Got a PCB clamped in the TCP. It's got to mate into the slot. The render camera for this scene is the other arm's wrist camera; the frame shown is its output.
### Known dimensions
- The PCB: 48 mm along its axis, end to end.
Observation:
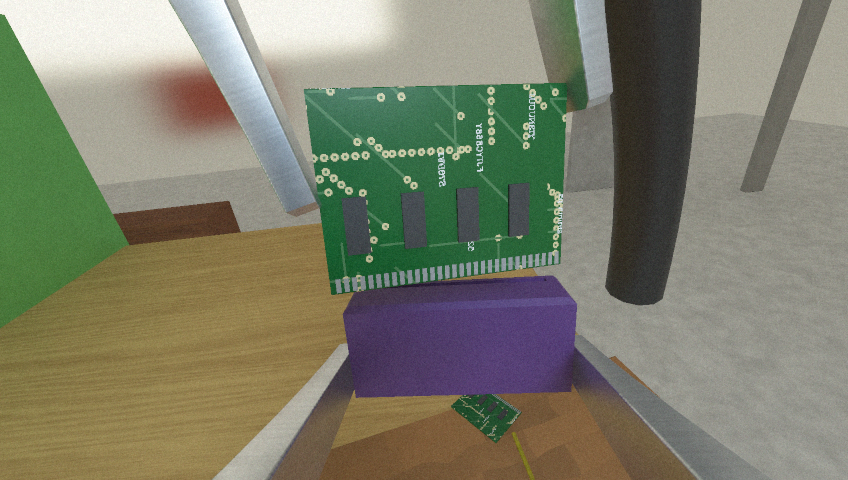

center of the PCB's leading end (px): (452, 277)

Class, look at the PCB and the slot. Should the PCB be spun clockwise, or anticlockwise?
clockwise

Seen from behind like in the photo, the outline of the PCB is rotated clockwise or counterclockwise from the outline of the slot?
counterclockwise

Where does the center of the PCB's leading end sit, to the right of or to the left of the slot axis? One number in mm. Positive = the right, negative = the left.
-2.6

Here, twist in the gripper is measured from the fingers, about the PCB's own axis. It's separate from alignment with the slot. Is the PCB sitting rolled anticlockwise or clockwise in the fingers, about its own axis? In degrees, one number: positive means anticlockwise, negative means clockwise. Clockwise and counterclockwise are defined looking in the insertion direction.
0.4
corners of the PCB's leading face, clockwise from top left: (336, 292), (553, 263), (556, 264), (335, 294)

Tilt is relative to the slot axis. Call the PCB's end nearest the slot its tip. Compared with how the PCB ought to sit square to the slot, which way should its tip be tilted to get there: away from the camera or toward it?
Away from the camera

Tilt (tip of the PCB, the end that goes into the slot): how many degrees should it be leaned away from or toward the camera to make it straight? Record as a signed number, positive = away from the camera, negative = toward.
3.2°
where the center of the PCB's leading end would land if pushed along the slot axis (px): (455, 339)
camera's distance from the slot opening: 13.6 cm

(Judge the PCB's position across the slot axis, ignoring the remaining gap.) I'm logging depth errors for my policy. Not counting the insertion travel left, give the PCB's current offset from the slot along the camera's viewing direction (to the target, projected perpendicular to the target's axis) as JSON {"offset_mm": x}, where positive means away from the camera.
{"offset_mm": -38.0}
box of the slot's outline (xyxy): [378, 277, 546, 288]
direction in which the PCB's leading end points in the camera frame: [0.06, 0.97, 0.24]

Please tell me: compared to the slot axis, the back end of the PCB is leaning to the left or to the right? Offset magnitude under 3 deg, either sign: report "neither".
neither
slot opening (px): (461, 283)
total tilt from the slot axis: 3.2 deg
